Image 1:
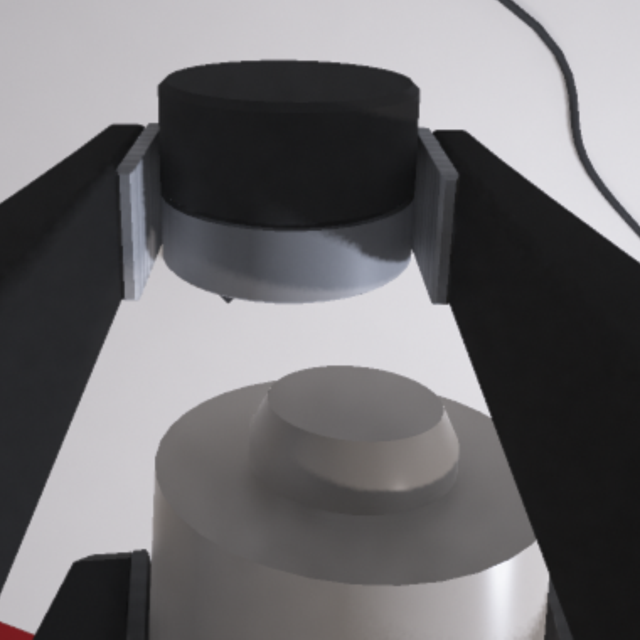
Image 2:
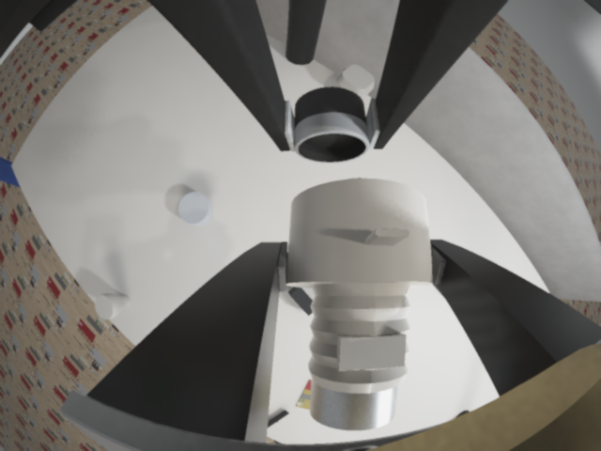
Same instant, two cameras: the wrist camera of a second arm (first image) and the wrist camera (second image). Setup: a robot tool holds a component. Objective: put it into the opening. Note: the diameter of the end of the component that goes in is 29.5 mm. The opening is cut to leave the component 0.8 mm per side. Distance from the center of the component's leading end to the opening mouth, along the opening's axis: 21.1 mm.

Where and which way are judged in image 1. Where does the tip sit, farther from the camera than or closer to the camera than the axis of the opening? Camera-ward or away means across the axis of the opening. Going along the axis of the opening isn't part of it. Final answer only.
Closer

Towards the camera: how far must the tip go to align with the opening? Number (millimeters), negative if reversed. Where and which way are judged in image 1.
-3.0
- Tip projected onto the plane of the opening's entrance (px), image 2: (354, 145)
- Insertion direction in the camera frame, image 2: [-0.01, -0.99, 0.14]

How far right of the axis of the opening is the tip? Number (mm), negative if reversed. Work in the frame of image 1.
10.0
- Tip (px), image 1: (355, 399)

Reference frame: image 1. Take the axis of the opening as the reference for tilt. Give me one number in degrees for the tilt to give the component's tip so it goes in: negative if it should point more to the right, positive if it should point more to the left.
+1.6°

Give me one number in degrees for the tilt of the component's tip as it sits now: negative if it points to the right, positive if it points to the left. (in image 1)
-1.6°
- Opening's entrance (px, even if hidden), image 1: (287, 248)
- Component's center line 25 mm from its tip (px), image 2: (359, 250)

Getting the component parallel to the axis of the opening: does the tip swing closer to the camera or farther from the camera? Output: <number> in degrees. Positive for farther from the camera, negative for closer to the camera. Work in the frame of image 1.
-9.4

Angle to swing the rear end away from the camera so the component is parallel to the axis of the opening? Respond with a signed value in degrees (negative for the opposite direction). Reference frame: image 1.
9.4
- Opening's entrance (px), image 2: (332, 149)
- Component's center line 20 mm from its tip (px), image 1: (347, 534)
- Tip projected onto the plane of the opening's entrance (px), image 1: (360, 259)
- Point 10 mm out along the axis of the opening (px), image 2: (333, 170)
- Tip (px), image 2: (357, 191)
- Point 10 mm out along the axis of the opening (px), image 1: (286, 314)

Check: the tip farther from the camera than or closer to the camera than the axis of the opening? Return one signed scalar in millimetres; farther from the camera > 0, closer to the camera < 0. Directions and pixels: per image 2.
-2.7

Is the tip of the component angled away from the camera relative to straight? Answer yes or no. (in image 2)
yes

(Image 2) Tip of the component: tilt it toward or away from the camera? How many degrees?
Toward, 9.5°
